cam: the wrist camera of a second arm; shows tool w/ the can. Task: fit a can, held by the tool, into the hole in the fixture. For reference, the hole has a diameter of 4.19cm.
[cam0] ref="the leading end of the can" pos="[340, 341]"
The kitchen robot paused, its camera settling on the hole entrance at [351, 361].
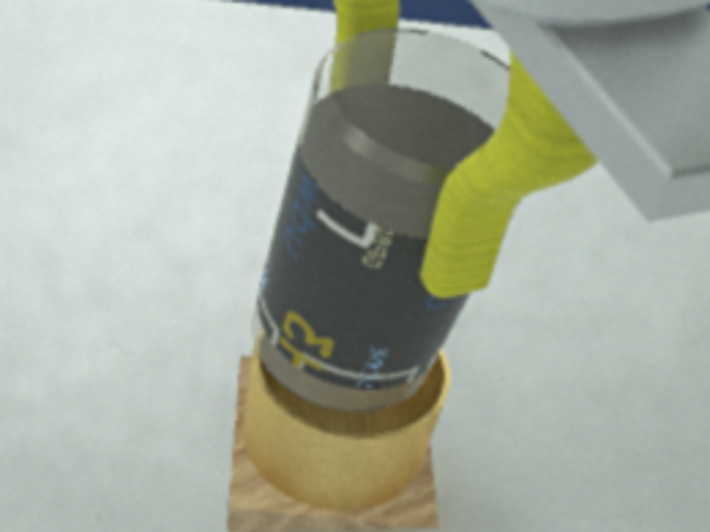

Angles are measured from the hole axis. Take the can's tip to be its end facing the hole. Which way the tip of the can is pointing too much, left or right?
It points too much to the left.
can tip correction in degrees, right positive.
6
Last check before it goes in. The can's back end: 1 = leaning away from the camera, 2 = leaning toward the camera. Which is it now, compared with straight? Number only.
2
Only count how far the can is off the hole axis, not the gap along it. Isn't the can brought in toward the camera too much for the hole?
No
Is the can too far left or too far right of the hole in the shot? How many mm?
Left, 3.6 mm
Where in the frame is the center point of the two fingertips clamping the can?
[399, 194]
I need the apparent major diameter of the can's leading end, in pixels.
165
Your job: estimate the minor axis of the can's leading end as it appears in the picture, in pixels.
123
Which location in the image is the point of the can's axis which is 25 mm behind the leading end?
[370, 262]
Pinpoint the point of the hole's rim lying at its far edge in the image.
[365, 300]
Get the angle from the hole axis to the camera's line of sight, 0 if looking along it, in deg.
45
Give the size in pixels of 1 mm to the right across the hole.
4.5
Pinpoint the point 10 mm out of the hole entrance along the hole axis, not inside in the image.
[359, 329]
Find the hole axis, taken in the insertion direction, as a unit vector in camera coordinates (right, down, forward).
[-0.09, 0.64, 0.76]
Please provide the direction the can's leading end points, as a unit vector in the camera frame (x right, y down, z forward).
[-0.16, 0.56, 0.81]
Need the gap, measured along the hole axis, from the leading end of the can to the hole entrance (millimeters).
3.2
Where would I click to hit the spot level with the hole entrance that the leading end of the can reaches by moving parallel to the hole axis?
[337, 351]
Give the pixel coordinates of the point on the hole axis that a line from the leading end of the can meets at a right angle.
[354, 351]
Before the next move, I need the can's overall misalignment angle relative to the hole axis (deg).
7
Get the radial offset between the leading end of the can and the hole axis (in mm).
4.2
